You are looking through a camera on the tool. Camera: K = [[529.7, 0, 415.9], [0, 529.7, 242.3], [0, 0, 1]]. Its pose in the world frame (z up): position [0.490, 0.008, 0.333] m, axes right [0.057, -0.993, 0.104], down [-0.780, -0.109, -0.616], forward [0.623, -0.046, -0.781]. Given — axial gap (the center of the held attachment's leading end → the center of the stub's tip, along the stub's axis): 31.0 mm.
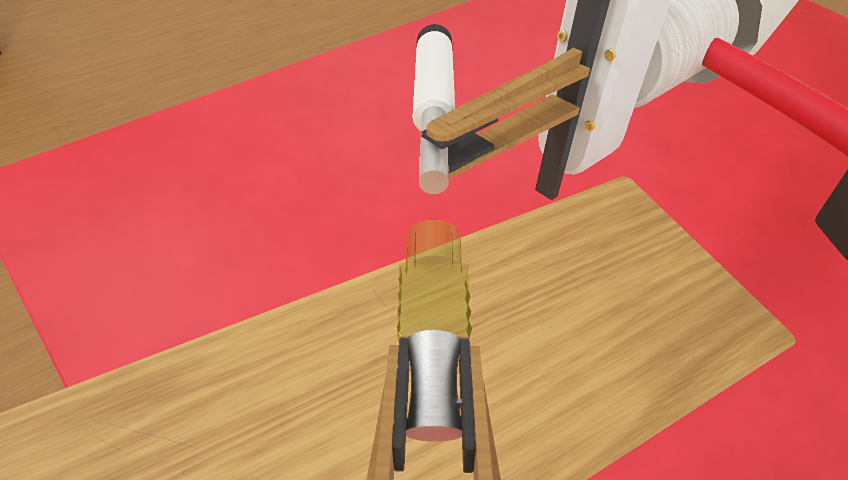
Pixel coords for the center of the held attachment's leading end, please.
[433, 235]
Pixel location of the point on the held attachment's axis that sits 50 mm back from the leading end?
[434, 400]
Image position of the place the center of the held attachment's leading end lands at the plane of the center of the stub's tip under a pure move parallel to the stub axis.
[433, 173]
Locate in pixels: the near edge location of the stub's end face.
[433, 170]
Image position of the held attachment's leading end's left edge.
[406, 235]
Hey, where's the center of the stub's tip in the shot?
[433, 182]
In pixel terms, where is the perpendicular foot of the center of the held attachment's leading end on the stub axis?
[433, 244]
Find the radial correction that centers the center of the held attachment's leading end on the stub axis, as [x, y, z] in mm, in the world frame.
[-0.5, -0.5, -3.8]
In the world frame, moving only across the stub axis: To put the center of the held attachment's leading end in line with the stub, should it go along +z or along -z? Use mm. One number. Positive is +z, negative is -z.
-3.8
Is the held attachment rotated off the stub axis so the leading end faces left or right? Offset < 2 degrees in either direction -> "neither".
neither
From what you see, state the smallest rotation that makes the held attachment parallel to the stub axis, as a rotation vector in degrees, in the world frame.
[0, 12, -2]
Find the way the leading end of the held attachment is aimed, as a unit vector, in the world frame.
[1.00, 0.05, 0.07]
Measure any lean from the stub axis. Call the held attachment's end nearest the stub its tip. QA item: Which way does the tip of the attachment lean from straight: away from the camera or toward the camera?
The tip leans 12° toward the camera.
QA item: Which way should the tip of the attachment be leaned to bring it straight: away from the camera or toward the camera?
The tip should be leaned 12° away from the camera.
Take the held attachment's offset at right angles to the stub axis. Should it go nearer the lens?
No
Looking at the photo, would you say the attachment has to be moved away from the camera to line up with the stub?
Yes
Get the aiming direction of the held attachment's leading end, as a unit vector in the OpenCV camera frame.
[0.02, -0.83, 0.56]
